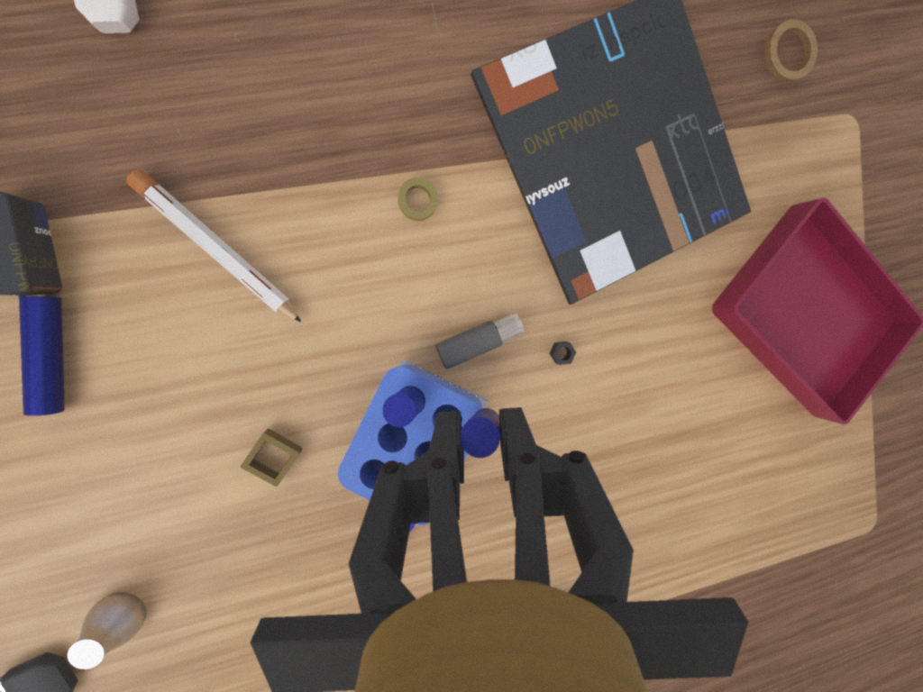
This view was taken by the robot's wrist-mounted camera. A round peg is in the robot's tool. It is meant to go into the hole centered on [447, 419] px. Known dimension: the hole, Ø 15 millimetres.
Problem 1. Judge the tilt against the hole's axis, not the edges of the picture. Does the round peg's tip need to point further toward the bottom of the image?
No

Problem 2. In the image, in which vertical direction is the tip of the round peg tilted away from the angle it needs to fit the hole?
Down

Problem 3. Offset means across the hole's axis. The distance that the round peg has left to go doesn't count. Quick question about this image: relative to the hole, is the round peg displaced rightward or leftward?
It's displaced rightward.

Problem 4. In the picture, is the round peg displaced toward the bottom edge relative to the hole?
Yes

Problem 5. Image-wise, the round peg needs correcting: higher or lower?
Higher

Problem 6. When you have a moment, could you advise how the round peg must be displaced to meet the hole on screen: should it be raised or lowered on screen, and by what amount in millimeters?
Raised, 1 mm

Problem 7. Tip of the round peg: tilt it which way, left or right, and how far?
4° to the left

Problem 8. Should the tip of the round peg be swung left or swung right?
It should be swung left.
